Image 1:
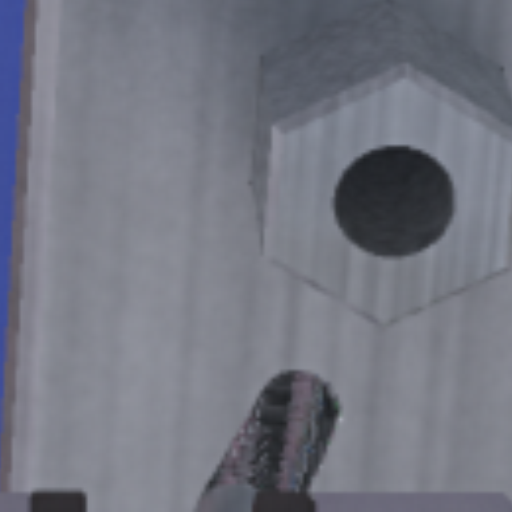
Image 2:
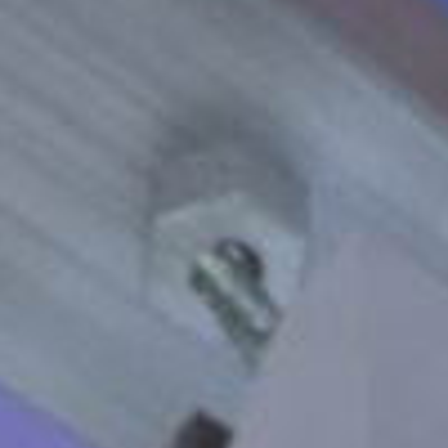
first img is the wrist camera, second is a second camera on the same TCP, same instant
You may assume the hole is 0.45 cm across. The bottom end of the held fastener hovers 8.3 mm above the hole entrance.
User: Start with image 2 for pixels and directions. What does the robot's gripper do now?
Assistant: Tilt the held fastener's rear end 18° to the left and 3° further from the camera, pivoting on its tip. Move the held fastener 0.6 mm to the right and 5.7 mm further from the camera. Then push it straight in.
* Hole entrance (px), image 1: (394, 201)
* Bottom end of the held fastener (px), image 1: (299, 410)
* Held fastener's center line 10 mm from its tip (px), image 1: (253, 498)
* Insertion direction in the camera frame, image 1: [0.00, -0.26, 0.97]
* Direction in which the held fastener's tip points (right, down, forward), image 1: [0.23, -0.05, 0.97]
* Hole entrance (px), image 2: (226, 272)
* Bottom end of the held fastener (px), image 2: (214, 266)
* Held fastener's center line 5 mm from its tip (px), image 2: (244, 310)
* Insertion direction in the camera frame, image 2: [-0.08, -0.46, 0.88]
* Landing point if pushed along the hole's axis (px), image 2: (213, 189)
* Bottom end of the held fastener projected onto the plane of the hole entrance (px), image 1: (282, 299)

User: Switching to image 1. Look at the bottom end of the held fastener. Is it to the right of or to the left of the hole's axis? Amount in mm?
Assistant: 4.8 mm left

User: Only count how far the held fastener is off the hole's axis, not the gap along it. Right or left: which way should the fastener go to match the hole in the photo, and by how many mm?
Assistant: Right, 4.8 mm
